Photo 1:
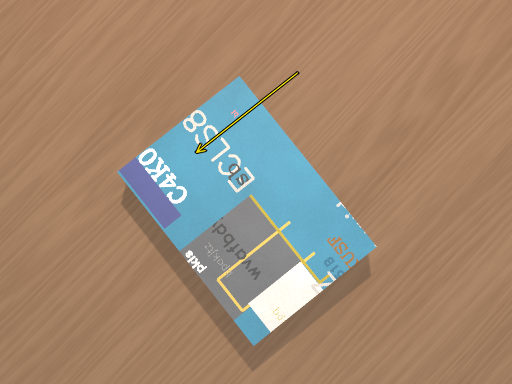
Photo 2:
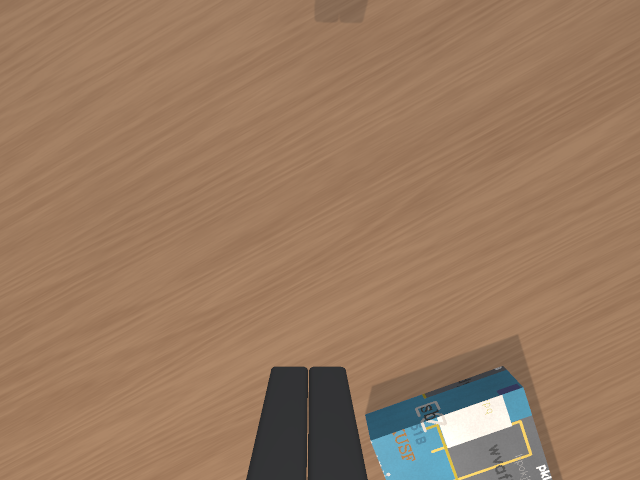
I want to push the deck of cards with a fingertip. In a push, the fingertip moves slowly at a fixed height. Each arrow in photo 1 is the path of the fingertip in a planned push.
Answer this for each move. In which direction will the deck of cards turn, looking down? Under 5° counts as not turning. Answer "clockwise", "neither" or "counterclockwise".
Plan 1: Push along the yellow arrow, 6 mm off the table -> counterclockwise
